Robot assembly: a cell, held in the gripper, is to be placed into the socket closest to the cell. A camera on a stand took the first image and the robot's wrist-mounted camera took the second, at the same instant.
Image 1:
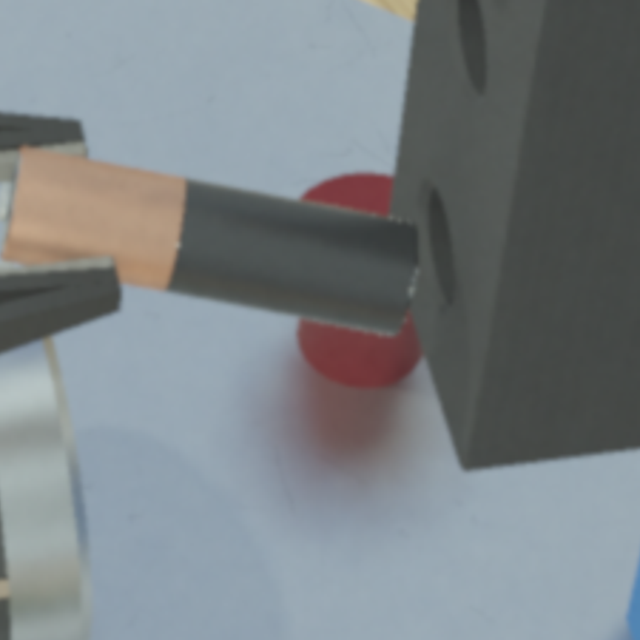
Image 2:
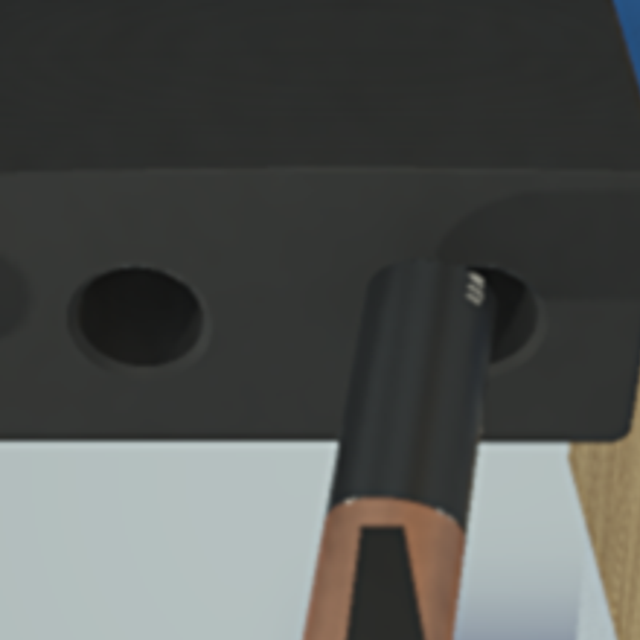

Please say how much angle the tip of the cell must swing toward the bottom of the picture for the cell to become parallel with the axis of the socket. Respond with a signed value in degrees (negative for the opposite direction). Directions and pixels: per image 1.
-18

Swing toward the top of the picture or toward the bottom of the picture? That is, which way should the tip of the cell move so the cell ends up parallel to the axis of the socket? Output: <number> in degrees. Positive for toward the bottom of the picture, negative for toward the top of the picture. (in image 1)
-18

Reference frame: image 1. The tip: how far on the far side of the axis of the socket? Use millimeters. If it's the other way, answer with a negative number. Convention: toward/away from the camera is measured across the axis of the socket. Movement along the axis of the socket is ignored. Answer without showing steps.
-10

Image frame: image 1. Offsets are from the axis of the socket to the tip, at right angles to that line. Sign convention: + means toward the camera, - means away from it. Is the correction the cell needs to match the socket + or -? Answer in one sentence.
The correction is -.

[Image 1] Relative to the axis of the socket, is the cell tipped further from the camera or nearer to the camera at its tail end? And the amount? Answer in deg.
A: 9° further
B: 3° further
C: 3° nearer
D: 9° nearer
B
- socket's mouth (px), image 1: (435, 246)
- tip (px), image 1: (406, 279)
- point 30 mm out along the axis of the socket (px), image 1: (204, 274)
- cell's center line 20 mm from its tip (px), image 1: (247, 248)
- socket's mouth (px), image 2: (474, 323)
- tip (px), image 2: (431, 297)
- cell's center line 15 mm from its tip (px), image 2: (413, 412)
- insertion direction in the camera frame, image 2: [0.00, -0.70, 0.71]
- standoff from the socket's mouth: 7 mm
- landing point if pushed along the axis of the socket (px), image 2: (429, 261)
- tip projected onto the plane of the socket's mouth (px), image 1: (458, 272)
